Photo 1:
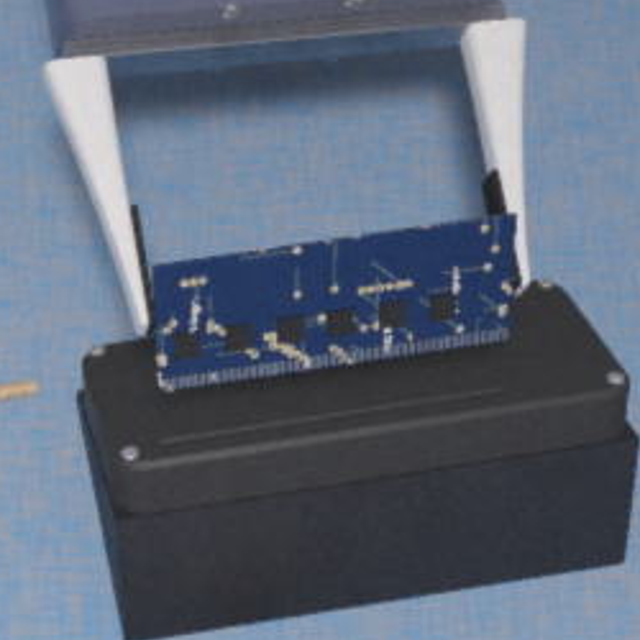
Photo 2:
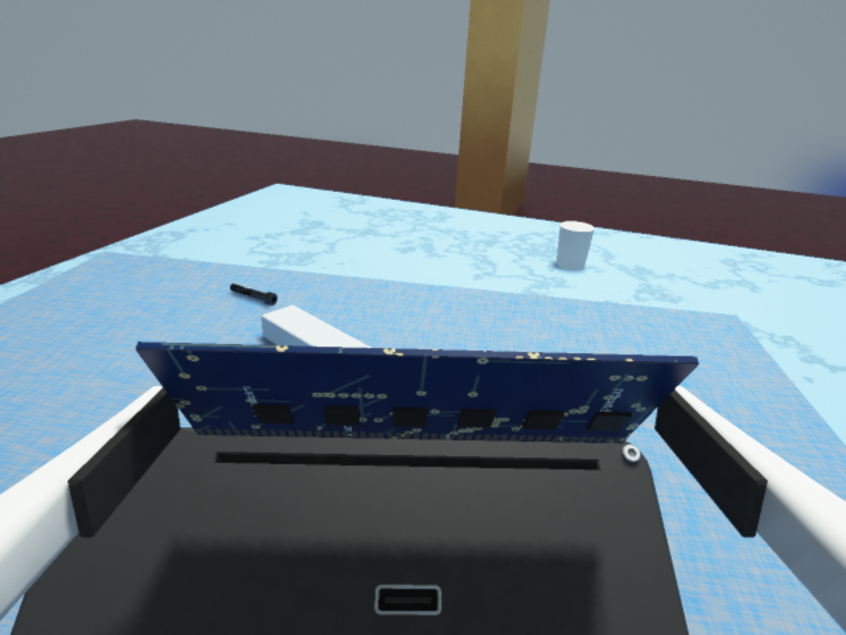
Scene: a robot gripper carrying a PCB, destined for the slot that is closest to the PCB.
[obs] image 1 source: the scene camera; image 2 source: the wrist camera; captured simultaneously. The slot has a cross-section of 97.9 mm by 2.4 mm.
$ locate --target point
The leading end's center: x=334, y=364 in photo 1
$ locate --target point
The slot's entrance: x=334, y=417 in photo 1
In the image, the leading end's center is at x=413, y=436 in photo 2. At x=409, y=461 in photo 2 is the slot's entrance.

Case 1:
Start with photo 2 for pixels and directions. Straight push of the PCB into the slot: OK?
Yes. It's lined up and straight, so guide it straight in.

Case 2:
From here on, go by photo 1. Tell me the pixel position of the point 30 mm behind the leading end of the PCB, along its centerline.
x=335, y=268

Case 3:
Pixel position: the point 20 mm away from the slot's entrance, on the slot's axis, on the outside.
x=335, y=356

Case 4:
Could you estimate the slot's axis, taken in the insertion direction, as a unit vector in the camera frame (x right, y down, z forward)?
[0.08, 0.80, 0.59]

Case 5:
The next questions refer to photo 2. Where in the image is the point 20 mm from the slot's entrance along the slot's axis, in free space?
x=413, y=431

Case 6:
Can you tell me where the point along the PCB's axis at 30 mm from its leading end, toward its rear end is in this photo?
x=420, y=375

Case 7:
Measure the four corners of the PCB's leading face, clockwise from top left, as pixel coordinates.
x=211, y=429, x=610, y=437, x=611, y=443, x=209, y=435

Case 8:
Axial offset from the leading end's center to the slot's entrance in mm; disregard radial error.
17 mm

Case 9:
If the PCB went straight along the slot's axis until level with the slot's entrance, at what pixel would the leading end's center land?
x=410, y=462

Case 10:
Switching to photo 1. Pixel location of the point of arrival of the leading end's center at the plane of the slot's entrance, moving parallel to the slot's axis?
x=333, y=417
